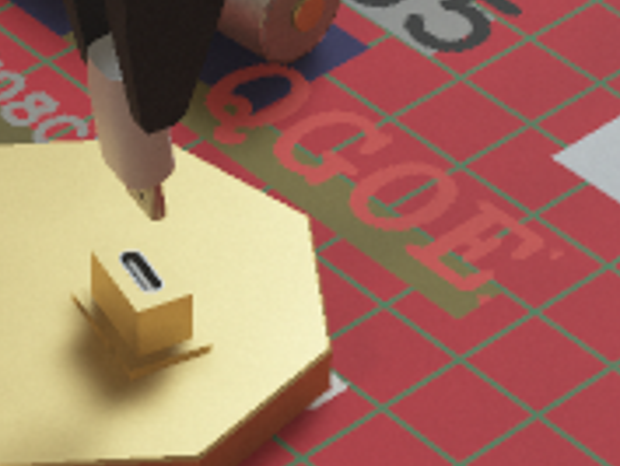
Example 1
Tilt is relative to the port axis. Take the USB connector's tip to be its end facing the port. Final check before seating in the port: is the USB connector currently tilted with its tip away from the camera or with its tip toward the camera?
It is tilted with its tip 5° away from the camera.
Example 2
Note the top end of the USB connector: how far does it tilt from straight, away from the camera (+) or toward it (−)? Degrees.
-5°
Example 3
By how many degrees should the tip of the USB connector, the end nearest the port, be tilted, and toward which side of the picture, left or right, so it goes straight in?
8° to the left
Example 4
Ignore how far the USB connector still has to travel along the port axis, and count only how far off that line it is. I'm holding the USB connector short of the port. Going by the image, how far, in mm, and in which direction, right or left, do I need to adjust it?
0.7 mm, left
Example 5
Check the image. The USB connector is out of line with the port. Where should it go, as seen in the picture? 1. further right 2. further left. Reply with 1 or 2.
2
